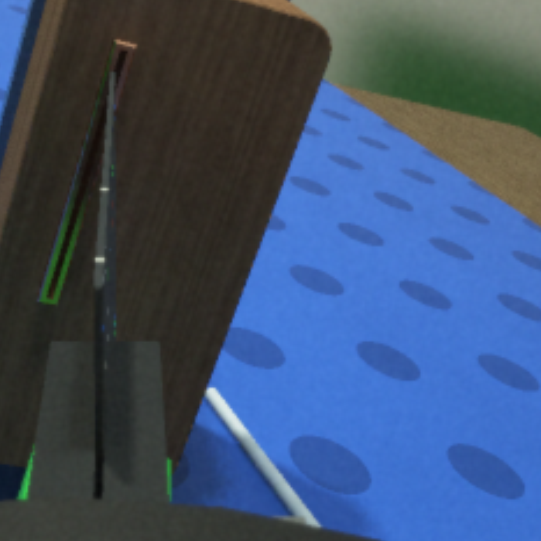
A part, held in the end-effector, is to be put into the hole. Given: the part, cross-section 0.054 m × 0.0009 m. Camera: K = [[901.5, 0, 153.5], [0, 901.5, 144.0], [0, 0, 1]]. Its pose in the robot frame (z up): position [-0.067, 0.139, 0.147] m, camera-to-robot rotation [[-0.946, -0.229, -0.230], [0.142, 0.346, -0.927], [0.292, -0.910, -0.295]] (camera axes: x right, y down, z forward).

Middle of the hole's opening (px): (85, 180)
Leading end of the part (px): (113, 205)
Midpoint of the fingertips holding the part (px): (105, 369)
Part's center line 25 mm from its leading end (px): (111, 261)
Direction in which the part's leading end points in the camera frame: [-0.03, -0.32, 0.95]
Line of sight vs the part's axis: 22°
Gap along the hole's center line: 0.36 cm
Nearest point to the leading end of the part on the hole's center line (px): (86, 187)
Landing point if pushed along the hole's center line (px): (111, 198)
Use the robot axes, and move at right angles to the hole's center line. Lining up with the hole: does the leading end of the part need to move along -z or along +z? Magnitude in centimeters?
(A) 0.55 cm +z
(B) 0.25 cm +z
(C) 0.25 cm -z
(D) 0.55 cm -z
B
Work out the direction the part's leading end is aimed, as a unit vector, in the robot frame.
[-0.12, -0.99, 0.00]
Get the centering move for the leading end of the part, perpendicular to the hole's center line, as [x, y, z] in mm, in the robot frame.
[6.2, 0.0, 2.5]
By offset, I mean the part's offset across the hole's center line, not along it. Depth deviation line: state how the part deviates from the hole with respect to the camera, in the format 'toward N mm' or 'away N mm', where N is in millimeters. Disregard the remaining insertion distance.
away 5.1 mm
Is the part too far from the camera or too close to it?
Too far from the camera, by 5.1 mm.
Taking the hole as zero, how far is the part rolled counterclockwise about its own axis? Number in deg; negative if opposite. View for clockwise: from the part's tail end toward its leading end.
+16
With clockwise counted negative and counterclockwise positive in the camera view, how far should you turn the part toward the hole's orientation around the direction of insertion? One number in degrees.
-16°
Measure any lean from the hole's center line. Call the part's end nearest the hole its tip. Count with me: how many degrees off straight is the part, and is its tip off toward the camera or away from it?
3 degrees, away from the camera.
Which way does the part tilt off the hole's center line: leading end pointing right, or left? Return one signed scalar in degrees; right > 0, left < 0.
+6
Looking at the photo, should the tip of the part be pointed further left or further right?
It should be pointed further left.
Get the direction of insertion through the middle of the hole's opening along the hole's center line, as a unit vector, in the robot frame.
[0.00, -1.00, 0.00]
